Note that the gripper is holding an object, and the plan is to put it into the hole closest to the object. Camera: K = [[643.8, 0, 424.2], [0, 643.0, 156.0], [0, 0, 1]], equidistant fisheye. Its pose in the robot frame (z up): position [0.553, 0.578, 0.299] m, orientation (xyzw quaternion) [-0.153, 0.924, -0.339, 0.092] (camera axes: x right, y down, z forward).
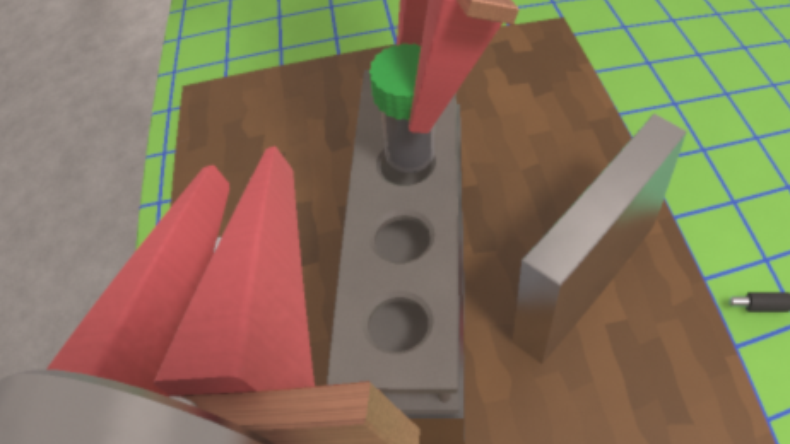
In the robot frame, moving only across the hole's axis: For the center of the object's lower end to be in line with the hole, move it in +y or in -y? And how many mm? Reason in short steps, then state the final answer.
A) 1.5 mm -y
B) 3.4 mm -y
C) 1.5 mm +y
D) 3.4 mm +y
Move right ≈ -2.3 mm, along [-0.89, -0.45, 0.00]
Move away from the camera ≈ -2.7 mm, along [0.45, -0.89, 0.00]
y: -2.3 × -0.45 + -2.7 × -0.89 = 3.4 mm
Answer: D
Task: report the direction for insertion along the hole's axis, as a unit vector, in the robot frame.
[0.00, 0.00, -1.00]
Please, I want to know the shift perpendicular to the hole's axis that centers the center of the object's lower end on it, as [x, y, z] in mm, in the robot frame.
[0.8, 3.5, 0.0]
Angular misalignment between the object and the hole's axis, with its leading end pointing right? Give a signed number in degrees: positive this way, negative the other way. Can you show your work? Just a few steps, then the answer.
Leading end at (409, 153)
50 mm back along its center line: (406, 77)
If it were straight, that would be at (399, 67)
The difference has a component of 5.9 px right
At about 2.62 px/mm, that's 5.9 / 2.62 = 2.3 mm
Its back end leans asin(2.3 / 50) = 3° that way, so its leading end points left
Answer: -3
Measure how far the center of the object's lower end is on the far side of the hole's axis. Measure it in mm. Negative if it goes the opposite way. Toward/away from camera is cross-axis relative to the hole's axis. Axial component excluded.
2.7
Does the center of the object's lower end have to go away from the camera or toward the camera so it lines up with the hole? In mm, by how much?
toward, 2.7 mm
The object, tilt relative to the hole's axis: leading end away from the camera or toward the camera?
away
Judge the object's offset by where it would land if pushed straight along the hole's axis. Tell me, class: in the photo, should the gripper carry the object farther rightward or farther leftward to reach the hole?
It should carry it farther leftward.
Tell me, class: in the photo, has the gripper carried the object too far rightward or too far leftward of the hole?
It has carried it too far rightward.
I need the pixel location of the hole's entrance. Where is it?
(405, 162)
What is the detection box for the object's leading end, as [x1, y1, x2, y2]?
[387, 135, 431, 171]
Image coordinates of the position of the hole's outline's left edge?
(380, 165)
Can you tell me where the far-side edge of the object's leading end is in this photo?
(407, 135)
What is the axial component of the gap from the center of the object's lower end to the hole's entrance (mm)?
2.7 mm
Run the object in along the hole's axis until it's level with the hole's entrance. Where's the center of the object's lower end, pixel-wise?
(410, 157)
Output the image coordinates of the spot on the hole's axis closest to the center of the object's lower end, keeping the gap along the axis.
(405, 158)
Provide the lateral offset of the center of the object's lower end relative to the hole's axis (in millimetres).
3.6 mm
